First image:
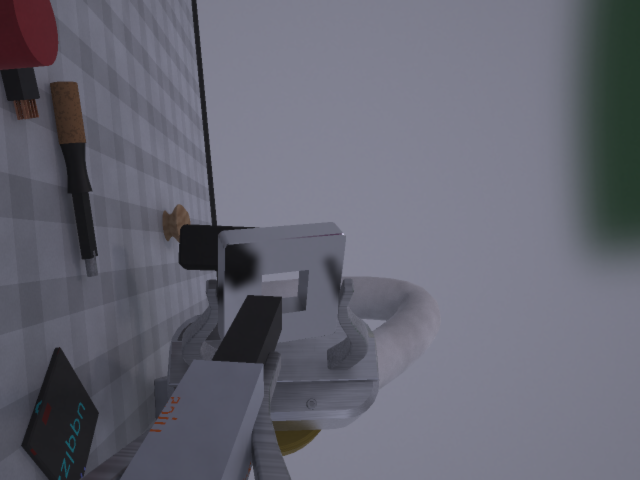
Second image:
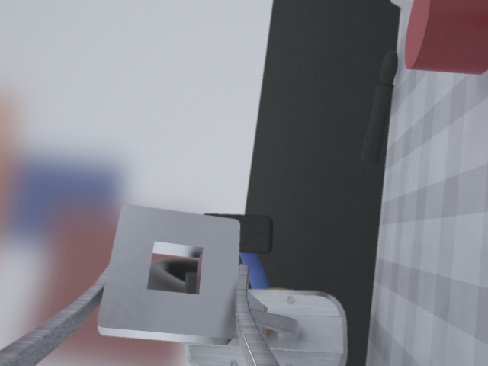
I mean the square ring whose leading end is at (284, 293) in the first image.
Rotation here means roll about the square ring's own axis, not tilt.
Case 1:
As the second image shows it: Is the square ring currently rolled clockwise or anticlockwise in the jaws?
Anticlockwise
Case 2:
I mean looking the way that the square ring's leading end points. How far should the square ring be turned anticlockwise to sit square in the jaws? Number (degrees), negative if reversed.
-2
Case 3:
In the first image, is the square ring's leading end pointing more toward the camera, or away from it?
Toward
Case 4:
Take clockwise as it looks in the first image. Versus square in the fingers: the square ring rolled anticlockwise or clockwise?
Clockwise
